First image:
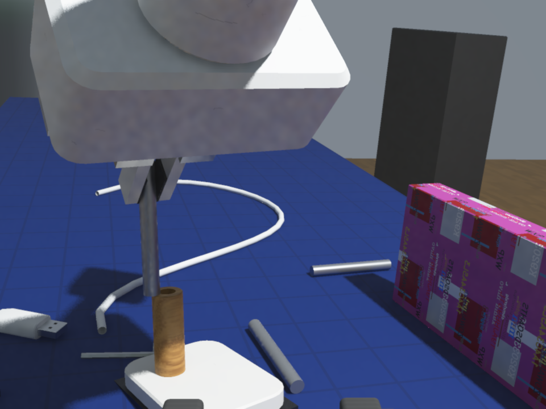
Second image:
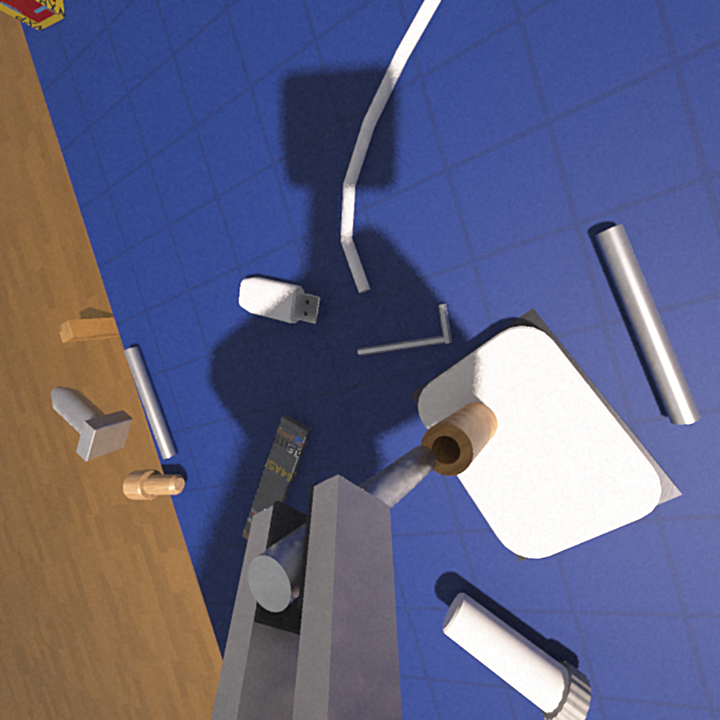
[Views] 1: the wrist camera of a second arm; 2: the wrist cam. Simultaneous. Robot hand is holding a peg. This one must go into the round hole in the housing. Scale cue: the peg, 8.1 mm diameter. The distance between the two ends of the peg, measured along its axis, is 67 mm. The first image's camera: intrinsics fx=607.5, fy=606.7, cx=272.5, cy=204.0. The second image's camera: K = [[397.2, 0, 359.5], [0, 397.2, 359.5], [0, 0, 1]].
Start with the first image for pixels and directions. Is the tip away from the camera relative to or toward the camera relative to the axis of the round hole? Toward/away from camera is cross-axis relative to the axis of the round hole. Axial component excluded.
toward
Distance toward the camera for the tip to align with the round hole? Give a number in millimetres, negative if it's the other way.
-2.2
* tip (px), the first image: [151, 293]
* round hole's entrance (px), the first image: [167, 291]
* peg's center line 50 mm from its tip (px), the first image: [147, 192]
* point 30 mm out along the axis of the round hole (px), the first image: [164, 232]
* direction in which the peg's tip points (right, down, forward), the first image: [0.00, 0.98, 0.20]
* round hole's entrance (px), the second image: [445, 450]
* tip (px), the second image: [422, 459]
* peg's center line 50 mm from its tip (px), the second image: [331, 532]
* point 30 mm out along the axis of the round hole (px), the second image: [407, 484]
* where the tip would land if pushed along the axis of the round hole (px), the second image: [423, 458]
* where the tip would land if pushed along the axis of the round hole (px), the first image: [151, 294]
